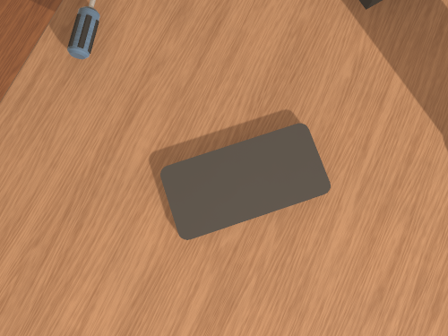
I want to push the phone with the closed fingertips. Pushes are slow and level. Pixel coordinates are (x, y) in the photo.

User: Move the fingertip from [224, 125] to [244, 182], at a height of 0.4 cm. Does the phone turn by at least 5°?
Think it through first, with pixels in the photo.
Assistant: In the photo, it goes mostly down.
The center of mass is at [244, 180].
The push's line passes through the center of mass.
Pushing down, through the center of mass, slides it with almost no turn.
Answer: No.
